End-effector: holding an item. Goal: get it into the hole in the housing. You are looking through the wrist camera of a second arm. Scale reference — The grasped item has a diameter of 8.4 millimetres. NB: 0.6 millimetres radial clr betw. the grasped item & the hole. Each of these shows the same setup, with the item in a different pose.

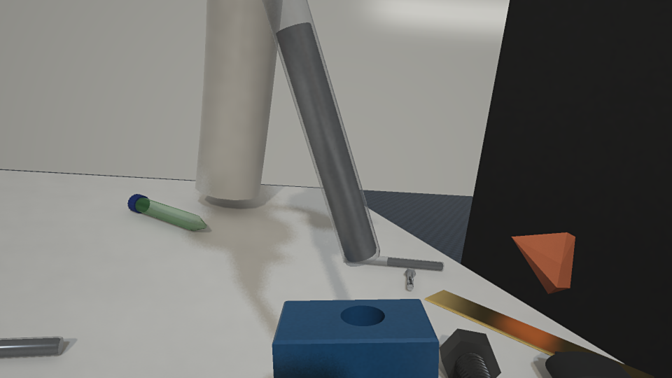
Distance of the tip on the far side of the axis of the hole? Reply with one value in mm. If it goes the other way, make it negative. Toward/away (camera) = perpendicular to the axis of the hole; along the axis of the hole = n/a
2.3

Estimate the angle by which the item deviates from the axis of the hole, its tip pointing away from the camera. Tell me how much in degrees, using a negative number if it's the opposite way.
2
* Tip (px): [362, 258]
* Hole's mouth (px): [362, 315]

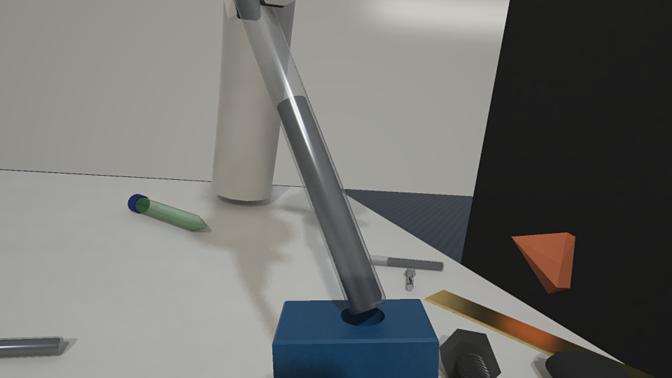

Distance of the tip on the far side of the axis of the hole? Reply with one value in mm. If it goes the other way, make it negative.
-1.8

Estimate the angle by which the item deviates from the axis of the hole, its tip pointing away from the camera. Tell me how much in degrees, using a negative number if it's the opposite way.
-21
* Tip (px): [369, 308]
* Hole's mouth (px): [362, 315]

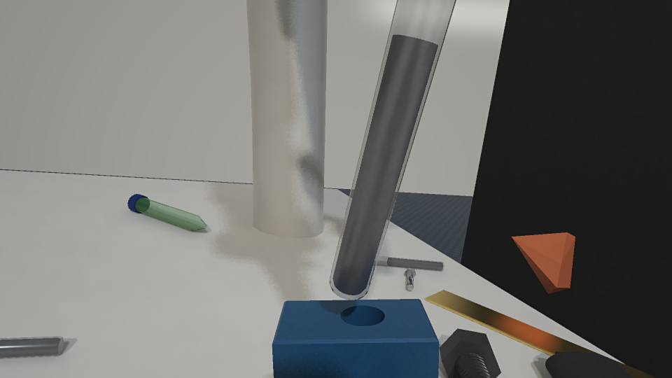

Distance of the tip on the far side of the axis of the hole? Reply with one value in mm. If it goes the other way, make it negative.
-3.5

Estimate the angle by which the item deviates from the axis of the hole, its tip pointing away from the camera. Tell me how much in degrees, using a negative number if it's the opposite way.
17
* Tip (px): [348, 287]
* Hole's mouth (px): [362, 315]

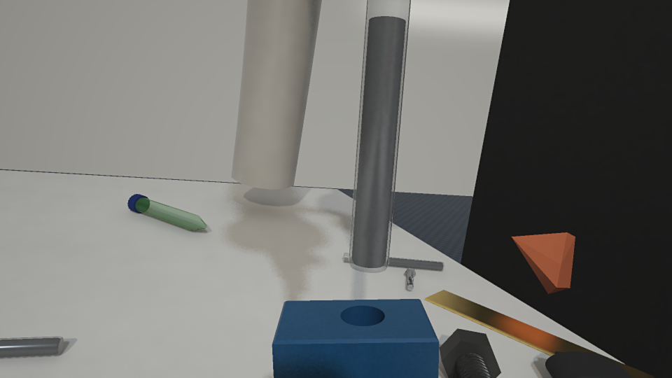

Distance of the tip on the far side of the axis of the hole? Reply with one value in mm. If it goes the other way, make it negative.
-0.9

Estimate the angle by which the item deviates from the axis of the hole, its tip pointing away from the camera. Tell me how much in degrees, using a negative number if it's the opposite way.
-2
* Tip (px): [368, 266]
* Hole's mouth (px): [362, 315]

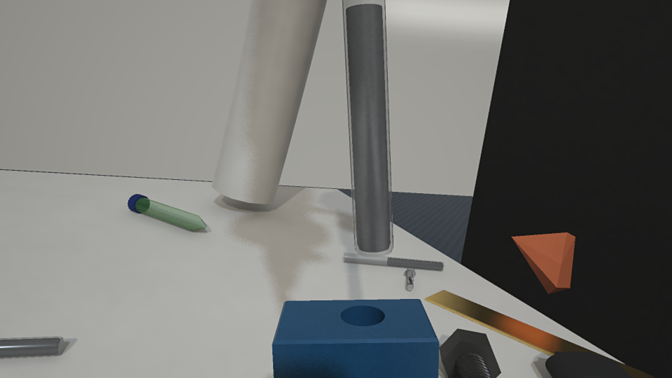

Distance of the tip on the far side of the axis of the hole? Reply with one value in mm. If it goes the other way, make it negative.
2.0
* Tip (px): [374, 251]
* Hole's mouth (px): [362, 315]

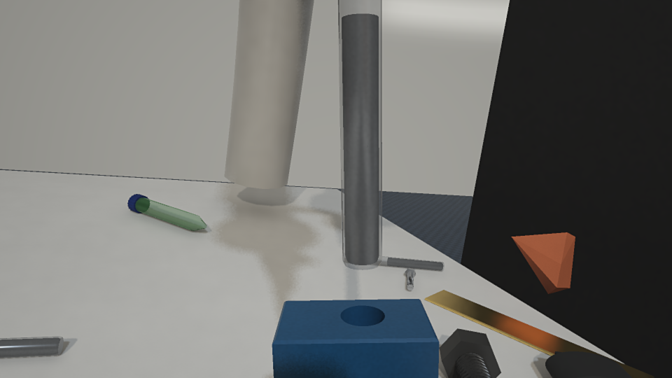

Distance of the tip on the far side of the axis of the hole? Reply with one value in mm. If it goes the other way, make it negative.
0.0

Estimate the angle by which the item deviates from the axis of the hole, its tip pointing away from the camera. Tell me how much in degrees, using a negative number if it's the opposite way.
0
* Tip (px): [362, 263]
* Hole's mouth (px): [362, 315]

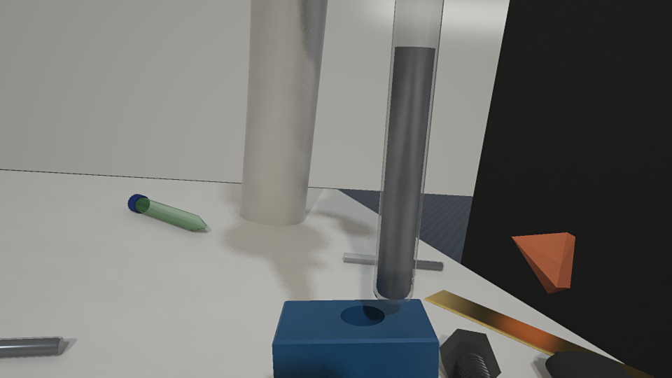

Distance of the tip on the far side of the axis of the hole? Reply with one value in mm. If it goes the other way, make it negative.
-1.4

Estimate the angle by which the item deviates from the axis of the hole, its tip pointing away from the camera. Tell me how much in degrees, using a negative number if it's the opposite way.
5
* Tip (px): [392, 295]
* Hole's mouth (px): [362, 315]

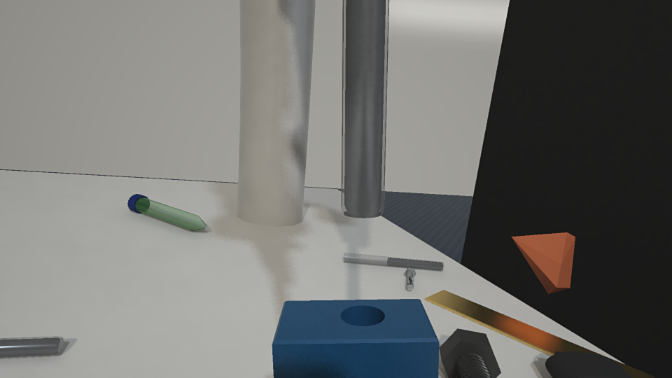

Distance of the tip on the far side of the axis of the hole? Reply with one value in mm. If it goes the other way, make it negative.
-5.1

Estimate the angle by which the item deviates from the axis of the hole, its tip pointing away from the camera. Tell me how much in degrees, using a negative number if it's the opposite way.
0
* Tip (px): [362, 213]
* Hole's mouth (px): [362, 315]
